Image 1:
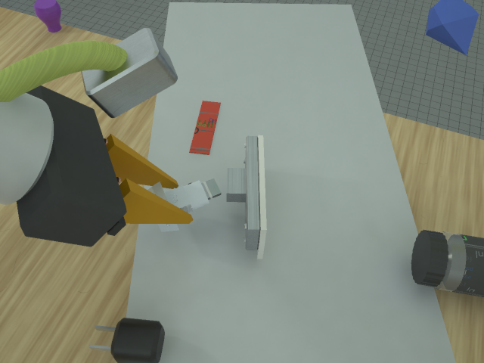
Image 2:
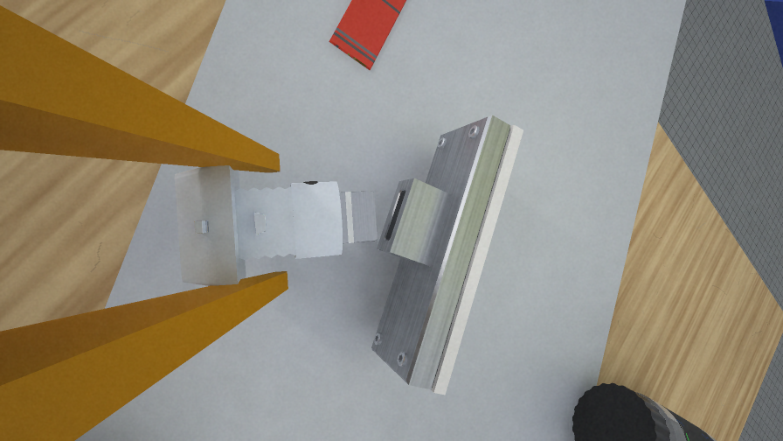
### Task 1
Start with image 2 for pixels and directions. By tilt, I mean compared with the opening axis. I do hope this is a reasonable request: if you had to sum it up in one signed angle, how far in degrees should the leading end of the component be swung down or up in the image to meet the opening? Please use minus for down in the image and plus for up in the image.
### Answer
-24°
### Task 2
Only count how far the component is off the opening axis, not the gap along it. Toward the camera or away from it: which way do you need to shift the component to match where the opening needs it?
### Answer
Away
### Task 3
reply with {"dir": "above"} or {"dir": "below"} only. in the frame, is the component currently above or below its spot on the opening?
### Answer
{"dir": "below"}
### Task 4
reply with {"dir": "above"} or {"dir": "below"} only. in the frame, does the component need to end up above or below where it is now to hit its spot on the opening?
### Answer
{"dir": "above"}
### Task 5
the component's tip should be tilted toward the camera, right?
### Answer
no
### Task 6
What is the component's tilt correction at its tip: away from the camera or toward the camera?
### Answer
The tip needs 3° away from the camera.
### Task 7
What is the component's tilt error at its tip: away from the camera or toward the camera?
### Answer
The tip is off by 3° toward the camera.
